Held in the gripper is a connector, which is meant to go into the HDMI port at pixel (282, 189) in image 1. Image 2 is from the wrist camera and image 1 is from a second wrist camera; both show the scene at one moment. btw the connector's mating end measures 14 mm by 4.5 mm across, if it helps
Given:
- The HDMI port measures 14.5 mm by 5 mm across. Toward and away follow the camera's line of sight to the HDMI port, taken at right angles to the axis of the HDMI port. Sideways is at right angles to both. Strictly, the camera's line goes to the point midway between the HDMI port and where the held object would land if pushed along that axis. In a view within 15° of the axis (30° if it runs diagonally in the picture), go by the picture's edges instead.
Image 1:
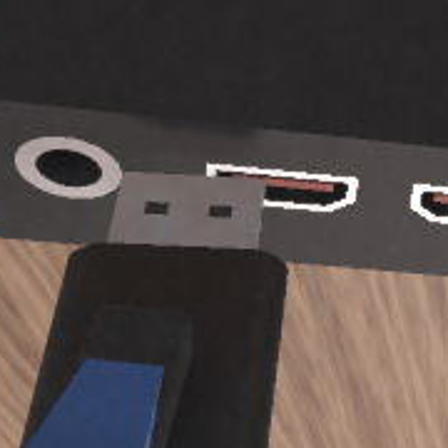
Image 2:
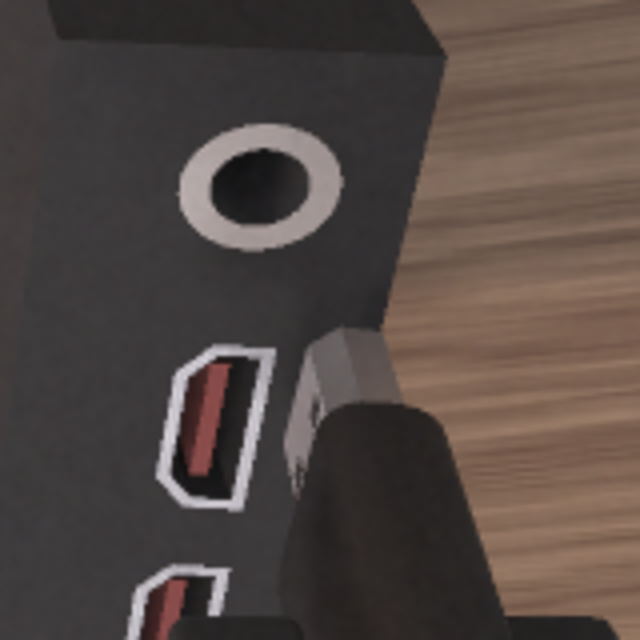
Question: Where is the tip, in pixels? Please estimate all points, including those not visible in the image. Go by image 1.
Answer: [196, 184]
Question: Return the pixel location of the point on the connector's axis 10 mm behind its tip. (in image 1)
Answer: [180, 272]
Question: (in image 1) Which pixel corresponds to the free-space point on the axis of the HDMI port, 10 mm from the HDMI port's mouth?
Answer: [267, 266]
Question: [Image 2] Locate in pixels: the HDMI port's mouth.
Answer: [212, 428]
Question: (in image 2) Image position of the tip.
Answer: [328, 396]
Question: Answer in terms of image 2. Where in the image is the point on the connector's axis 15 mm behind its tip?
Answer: [378, 587]
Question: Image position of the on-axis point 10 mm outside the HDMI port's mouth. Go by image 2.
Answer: [248, 541]
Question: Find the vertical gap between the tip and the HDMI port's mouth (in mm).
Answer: 5 mm
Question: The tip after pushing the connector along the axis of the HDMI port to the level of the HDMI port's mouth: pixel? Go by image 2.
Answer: [308, 348]
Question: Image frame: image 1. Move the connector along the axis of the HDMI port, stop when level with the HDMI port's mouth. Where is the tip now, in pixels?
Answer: [205, 150]
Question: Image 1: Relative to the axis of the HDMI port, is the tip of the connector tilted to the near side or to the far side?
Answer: Near side
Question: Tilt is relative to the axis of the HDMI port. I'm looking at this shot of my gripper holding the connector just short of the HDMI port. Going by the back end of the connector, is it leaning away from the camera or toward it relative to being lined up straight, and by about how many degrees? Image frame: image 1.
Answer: Away from the camera, 5.1°
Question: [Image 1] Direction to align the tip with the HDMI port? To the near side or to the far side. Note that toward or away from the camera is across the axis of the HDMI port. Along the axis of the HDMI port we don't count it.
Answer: Far side
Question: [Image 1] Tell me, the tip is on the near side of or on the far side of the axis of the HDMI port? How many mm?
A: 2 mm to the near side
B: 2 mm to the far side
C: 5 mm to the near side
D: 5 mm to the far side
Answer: C
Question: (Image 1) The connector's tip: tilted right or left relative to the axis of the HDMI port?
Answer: Left
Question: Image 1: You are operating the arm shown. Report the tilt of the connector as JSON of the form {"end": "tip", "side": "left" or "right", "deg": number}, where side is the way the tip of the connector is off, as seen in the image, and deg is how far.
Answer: {"end": "tip", "side": "left", "deg": 3.5}
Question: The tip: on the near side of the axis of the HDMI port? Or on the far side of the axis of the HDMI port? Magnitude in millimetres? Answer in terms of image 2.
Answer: Near side, 5 mm
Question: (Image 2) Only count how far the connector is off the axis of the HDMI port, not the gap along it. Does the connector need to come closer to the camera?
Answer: No.
